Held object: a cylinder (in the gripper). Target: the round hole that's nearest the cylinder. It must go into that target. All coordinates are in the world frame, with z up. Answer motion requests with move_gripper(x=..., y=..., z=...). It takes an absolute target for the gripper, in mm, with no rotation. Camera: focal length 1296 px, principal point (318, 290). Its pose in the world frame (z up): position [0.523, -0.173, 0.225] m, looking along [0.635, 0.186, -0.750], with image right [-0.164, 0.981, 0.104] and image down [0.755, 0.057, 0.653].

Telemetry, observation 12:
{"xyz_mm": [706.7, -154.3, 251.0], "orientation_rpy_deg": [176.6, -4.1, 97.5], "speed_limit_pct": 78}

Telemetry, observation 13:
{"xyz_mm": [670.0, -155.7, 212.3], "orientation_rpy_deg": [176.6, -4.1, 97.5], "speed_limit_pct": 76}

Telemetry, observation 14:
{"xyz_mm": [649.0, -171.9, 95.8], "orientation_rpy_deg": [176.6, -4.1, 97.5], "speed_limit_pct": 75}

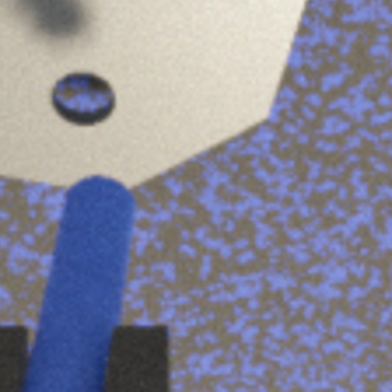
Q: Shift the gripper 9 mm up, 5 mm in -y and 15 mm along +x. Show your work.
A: Now at [649.0, -171.9, 95.8]
Move by [15.0, -5.0, 9.0]
x: 649.0 + 15.0 = 664.0
y: -171.9 - 5.0 = -176.9
z: 95.8 + 9.0 = 104.8
So: move_gripper(x=664.0, y=-176.9, z=104.8)
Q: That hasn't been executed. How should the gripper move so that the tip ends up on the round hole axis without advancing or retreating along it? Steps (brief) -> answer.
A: Now at [649.0, -171.9, 95.8]
Move by [2.3, -3.6, 0.0]
x: 649.0 + 2.3 = 651.3
y: -171.9 - 3.6 = -175.5
z: 95.8 + 0.0 = 95.8
So: move_gripper(x=651.3, y=-175.5, z=95.8)
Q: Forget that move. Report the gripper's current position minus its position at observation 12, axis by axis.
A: [-57.7, -17.6, -155.2]
